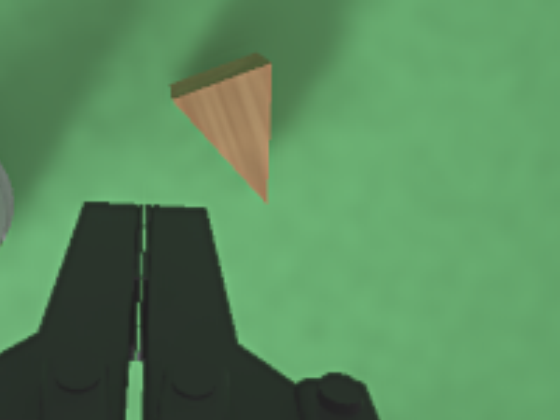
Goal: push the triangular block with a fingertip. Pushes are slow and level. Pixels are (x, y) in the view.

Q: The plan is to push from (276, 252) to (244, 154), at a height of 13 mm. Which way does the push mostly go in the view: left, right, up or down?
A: up

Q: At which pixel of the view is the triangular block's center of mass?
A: (231, 112)

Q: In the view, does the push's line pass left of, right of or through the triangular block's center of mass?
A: Through it

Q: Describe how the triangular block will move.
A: It slides along with almost no turn.
